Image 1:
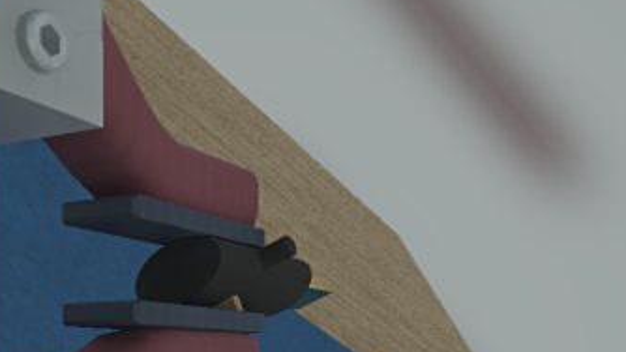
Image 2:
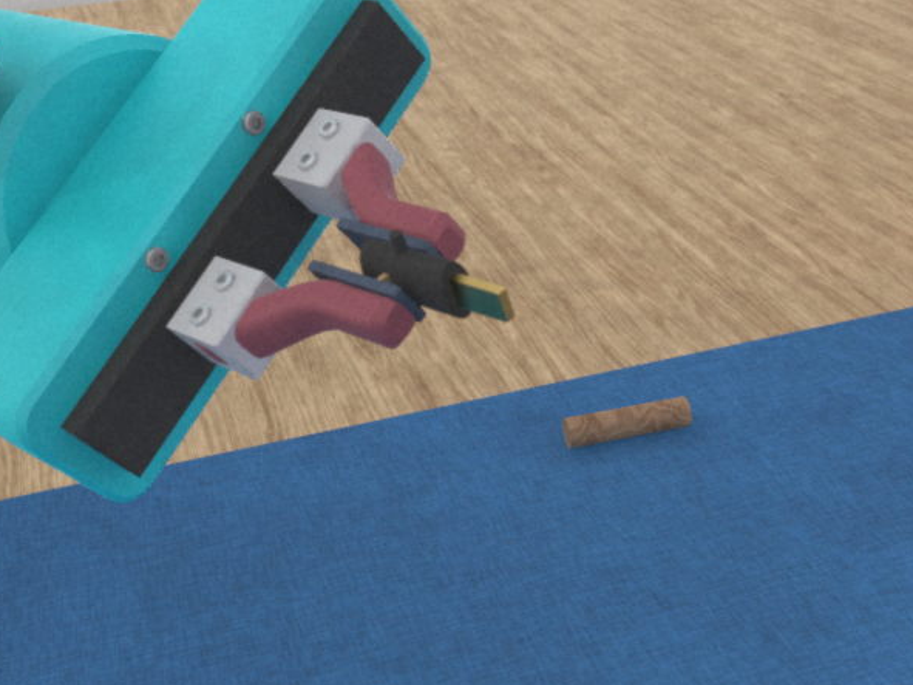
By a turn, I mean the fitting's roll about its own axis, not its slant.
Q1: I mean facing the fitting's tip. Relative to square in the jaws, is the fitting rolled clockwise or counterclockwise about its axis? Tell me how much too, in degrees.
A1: clockwise, 22.2°
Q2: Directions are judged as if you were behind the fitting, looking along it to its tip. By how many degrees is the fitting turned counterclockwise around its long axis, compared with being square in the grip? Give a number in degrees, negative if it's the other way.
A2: +22.2
